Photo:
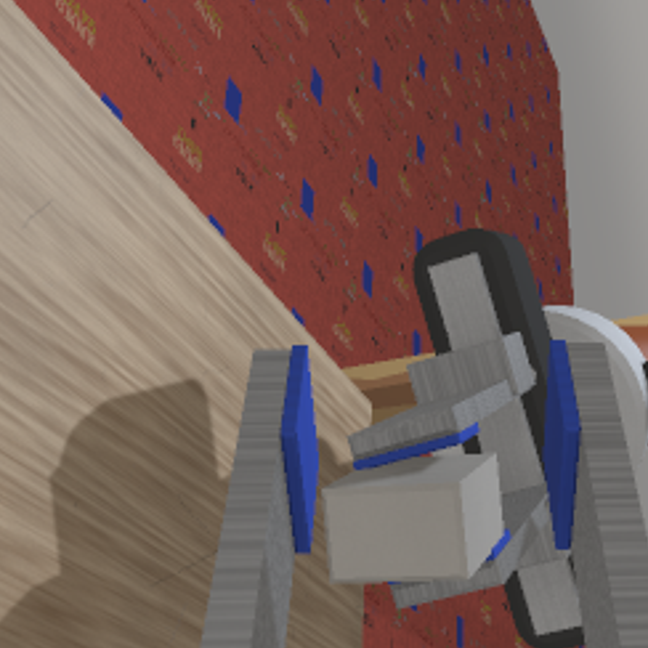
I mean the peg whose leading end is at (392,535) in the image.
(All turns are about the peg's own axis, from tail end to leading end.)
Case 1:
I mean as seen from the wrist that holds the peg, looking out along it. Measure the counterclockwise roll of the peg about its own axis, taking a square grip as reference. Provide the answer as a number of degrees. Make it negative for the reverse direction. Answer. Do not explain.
+11
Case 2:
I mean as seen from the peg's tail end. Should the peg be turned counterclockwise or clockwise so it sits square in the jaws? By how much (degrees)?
Clockwise, 11 deg
